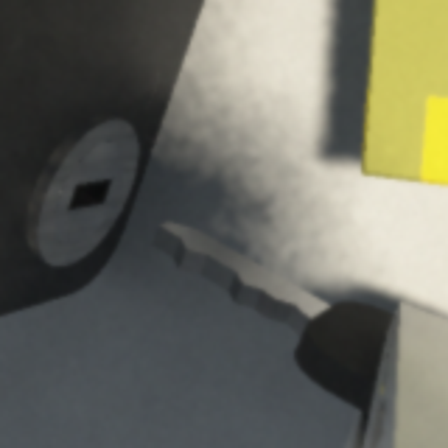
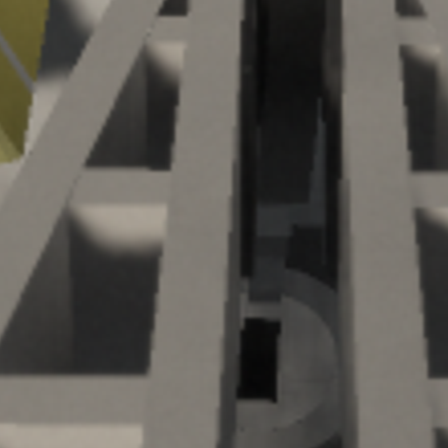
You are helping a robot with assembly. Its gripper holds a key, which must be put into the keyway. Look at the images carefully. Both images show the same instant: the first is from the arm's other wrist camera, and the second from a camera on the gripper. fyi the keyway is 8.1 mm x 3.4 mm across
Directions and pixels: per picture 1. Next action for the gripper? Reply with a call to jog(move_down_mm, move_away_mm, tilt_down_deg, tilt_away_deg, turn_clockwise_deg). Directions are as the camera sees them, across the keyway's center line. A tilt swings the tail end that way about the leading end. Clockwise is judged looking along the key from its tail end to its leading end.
jog(-0.2, -0.7, -2, -2, 2)
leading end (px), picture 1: (160, 233)
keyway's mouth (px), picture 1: (90, 194)
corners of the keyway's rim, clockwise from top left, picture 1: (75, 184), (112, 178), (104, 203), (66, 210)
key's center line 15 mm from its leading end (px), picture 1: (268, 296)
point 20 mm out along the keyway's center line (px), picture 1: (234, 271)
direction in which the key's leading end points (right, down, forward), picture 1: [-0.86, -0.50, 0.10]
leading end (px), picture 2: (264, 291)
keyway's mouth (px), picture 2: (258, 359)
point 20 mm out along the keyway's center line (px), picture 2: (260, 224)
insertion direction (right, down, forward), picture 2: [-0.03, 0.67, 0.74]
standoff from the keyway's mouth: 0.010 m
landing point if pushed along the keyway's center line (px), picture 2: (263, 353)
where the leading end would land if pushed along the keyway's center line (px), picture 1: (92, 196)
